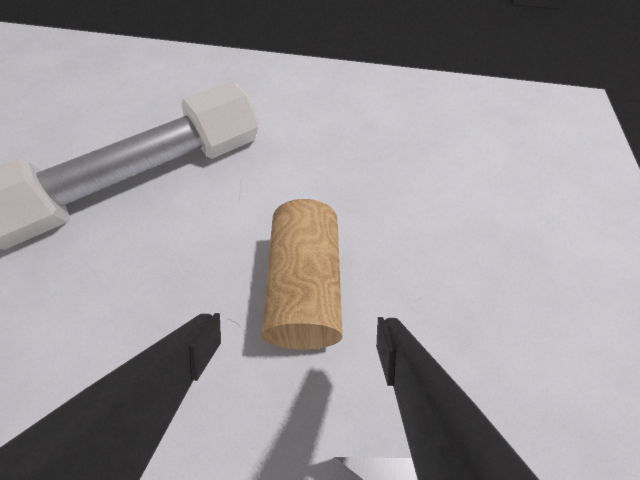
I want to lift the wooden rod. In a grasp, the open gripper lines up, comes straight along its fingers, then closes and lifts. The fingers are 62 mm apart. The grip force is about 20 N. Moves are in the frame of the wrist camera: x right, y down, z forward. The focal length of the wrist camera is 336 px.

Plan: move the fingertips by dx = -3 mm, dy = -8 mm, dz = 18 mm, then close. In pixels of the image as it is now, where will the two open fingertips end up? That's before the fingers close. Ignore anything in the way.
(226, 298) and (363, 301)

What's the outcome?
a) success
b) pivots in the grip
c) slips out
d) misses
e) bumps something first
c

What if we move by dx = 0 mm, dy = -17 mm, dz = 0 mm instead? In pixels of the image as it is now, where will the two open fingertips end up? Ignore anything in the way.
(220, 286) and (376, 289)

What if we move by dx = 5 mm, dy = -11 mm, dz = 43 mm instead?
(254, 286) and (371, 288)
